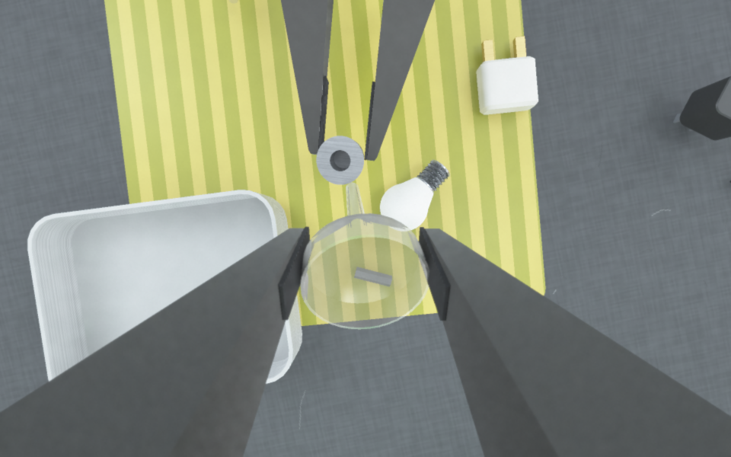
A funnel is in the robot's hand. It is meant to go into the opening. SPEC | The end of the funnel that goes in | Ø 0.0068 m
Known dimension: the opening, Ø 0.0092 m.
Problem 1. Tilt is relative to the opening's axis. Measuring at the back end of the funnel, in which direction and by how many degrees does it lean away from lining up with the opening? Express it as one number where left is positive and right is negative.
-5.6°

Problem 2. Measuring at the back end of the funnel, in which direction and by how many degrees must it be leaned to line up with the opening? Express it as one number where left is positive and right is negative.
+5.6°

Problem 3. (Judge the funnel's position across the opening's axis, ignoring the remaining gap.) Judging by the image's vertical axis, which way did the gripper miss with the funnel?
Down

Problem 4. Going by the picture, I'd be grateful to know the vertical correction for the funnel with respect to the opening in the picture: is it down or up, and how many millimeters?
Up, 11.3 mm

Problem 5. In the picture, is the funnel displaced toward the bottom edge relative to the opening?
Yes

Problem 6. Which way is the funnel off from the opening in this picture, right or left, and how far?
Right, 5.4 mm

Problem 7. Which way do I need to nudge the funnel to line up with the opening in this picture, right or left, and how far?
Left, 5.4 mm

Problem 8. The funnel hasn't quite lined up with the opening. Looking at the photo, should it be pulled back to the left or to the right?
It should be pulled back to the left.

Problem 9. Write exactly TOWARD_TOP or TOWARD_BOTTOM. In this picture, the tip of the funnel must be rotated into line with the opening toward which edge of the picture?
TOWARD_BOTTOM

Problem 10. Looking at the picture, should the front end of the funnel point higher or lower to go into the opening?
lower
